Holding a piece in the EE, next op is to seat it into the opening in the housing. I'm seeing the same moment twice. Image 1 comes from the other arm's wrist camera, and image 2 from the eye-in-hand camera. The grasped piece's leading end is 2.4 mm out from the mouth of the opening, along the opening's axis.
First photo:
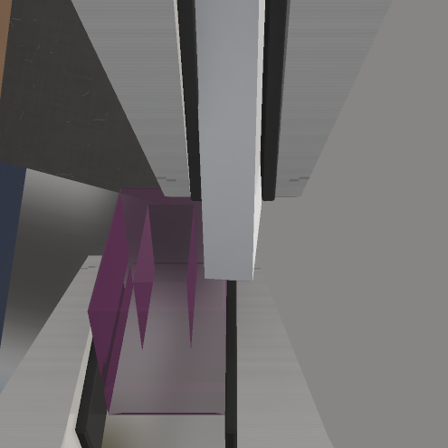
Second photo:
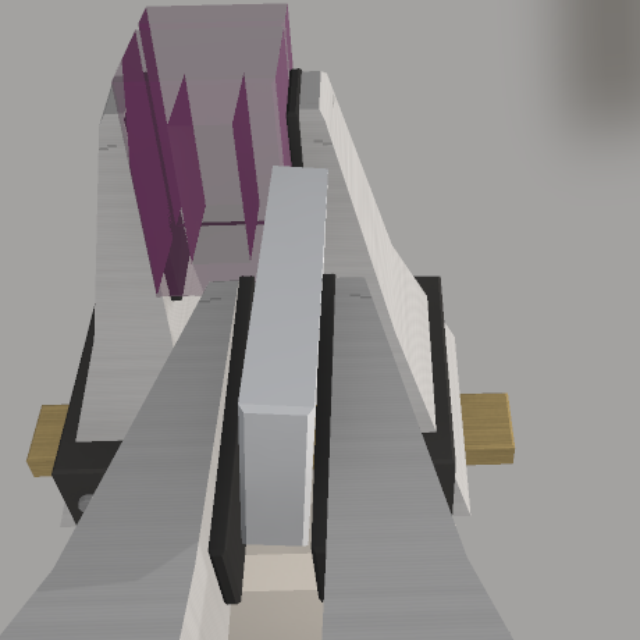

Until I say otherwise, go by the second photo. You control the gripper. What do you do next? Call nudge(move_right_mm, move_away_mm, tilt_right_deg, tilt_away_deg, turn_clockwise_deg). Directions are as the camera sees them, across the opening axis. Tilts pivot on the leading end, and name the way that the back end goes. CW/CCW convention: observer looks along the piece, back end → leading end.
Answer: nudge(-11.0, -1.0, 0, 0, -6)
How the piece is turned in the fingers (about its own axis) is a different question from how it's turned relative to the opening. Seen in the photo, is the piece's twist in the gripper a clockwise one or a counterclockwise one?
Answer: It's a clockwise twist.
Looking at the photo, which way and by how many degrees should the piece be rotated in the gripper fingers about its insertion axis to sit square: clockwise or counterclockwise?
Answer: counterclockwise, 5.5°
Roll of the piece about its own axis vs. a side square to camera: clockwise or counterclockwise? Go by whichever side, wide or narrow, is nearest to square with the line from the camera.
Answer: counterclockwise
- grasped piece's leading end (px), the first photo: [235, 241]
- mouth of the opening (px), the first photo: [165, 240]
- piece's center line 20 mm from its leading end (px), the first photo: [235, 110]
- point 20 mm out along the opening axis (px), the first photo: [154, 116]
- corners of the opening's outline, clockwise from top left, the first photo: [148, 204], [193, 204], [186, 282], [132, 282]
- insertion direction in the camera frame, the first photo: [0.00, 0.77, 0.64]
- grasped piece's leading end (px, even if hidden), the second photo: [299, 231]
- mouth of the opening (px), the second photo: [210, 198]
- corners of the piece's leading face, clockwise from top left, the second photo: [277, 167], [323, 170], [318, 289], [276, 287]
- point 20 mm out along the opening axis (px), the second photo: [186, 302]
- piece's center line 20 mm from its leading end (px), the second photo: [288, 340]
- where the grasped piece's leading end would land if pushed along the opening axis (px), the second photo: [300, 220]
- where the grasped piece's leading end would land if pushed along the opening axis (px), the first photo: [235, 254]
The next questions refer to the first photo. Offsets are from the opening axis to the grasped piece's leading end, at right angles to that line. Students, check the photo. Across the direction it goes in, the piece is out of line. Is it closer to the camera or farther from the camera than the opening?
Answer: Closer
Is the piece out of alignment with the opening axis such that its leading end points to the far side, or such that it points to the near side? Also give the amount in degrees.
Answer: 0.0°
